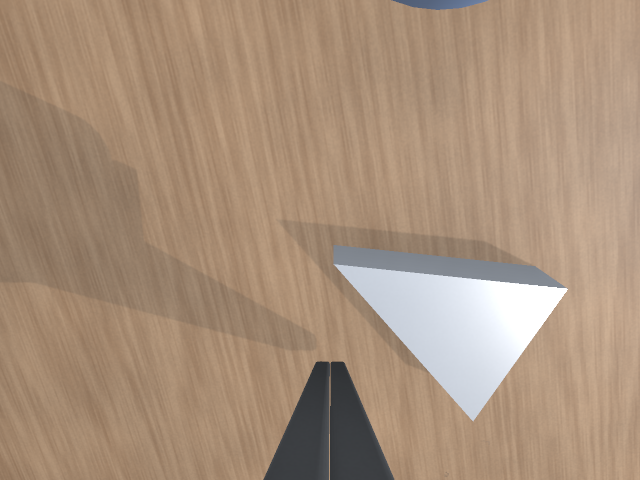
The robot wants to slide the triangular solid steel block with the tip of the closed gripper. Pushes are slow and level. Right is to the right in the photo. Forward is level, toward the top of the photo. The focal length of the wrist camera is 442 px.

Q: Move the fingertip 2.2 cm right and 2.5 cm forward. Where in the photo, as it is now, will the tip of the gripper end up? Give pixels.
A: (408, 289)

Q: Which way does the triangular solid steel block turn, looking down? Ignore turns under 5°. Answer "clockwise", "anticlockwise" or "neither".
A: clockwise

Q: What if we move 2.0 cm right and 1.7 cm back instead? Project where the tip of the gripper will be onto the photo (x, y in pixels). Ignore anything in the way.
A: (397, 418)
